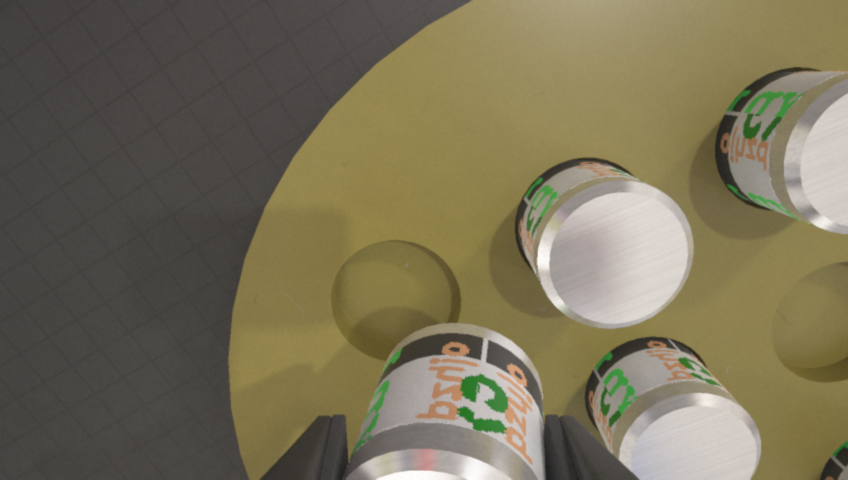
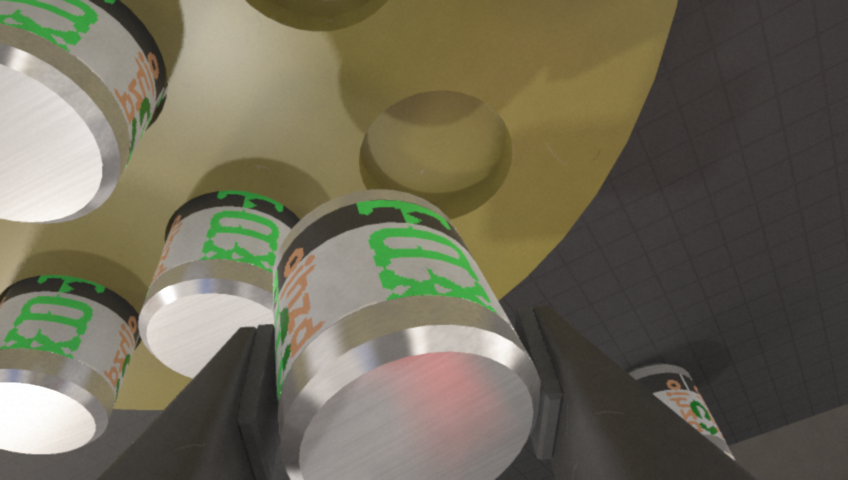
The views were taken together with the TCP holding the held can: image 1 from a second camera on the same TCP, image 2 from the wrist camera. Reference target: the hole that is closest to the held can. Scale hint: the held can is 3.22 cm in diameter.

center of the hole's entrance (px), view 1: (395, 302)
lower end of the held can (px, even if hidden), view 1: (461, 385)
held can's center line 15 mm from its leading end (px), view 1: (452, 437)
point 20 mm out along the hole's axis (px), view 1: (390, 335)
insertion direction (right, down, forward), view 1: [0.02, -0.27, 0.96]
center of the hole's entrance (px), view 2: (436, 161)
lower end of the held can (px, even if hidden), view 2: (370, 269)
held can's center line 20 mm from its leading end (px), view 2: (393, 347)
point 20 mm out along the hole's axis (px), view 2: (448, 217)
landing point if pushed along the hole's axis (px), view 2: (365, 153)
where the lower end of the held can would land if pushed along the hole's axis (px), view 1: (454, 314)

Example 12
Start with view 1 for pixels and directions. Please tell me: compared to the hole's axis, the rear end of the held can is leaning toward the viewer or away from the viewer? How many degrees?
9° away

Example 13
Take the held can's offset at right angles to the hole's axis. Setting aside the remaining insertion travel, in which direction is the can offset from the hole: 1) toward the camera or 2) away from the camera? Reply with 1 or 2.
2

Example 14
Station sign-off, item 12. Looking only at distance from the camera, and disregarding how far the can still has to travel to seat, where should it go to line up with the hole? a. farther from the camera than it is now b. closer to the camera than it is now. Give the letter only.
b

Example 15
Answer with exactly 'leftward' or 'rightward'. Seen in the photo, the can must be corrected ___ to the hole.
leftward

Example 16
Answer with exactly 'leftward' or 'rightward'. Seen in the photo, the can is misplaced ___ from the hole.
rightward

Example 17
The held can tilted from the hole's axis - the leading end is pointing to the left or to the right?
right

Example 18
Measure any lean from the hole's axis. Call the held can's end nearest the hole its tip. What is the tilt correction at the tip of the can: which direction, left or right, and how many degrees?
Left, 8°
